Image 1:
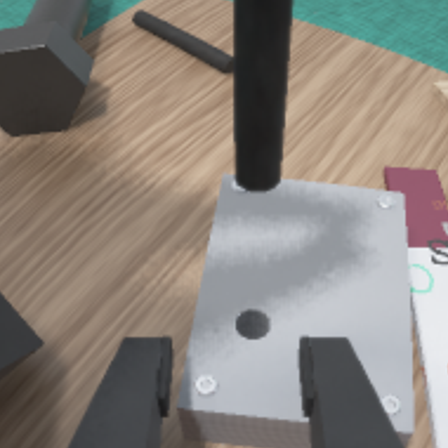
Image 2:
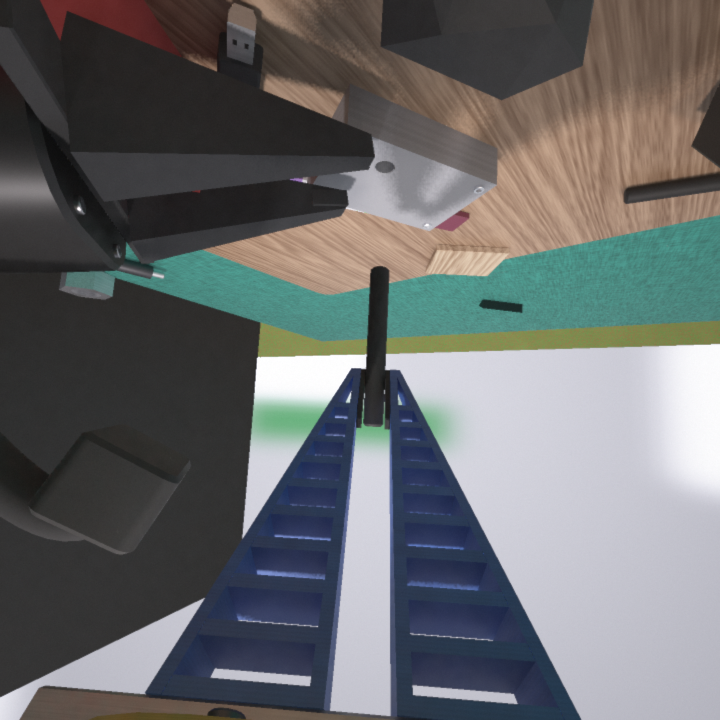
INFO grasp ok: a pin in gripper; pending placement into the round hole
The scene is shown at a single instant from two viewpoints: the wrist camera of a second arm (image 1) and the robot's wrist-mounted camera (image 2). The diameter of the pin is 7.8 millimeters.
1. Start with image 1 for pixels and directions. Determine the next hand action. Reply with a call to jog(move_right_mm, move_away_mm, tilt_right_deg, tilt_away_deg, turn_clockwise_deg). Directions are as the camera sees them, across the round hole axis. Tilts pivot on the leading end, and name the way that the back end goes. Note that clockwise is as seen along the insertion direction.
jog(0.0, 0.0, 0, 0, 0)

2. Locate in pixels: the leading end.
(257, 180)

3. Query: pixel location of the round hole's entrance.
(252, 323)

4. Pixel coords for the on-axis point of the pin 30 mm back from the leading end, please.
(262, 24)

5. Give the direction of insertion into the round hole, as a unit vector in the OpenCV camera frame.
[0.01, 0.47, 0.88]

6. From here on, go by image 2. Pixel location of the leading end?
(380, 268)

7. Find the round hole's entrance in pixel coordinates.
(384, 167)

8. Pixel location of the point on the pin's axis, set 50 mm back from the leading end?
(374, 391)

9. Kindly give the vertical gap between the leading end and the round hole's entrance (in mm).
44.3 mm

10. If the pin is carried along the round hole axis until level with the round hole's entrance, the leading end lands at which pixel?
(384, 167)

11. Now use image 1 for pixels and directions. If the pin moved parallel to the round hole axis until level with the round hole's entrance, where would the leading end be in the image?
(252, 323)
